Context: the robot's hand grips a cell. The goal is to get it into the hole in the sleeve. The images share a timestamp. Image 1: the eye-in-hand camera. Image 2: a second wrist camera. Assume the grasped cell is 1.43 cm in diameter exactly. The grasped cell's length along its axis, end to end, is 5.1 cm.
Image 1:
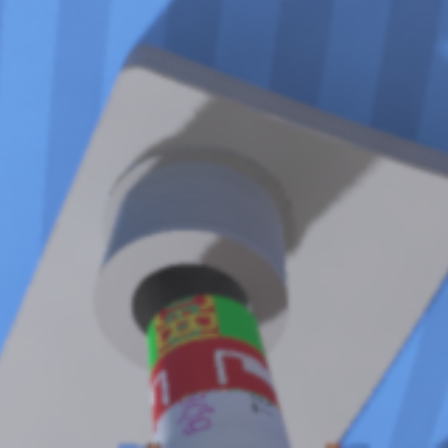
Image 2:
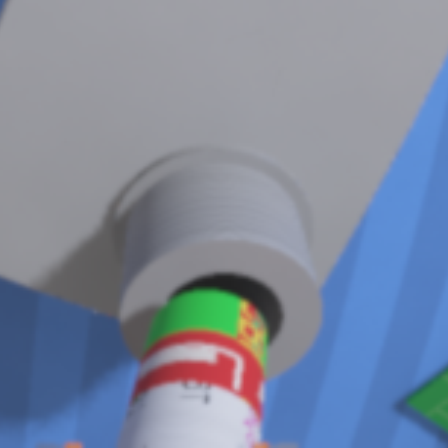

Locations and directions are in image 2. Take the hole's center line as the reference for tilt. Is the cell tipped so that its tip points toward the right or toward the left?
Its tip points toward the right.
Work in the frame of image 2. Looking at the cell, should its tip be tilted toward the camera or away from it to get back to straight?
toward
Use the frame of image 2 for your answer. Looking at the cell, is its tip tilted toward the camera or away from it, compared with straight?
away
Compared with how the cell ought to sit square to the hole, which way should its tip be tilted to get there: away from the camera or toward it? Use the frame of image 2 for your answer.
Toward it
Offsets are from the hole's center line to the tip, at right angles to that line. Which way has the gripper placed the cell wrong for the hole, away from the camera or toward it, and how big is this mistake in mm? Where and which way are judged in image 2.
Toward the camera, 1.2 mm.
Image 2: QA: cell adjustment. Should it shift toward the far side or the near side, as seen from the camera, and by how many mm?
Far side, 1.2 mm
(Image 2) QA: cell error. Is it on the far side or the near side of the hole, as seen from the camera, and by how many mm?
Near side, 1.2 mm
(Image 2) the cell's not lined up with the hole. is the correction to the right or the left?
to the right
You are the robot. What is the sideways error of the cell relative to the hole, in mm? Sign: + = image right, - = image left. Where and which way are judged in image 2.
-1.8 mm
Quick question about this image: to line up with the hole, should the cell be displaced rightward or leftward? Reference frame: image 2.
It should be displaced rightward.
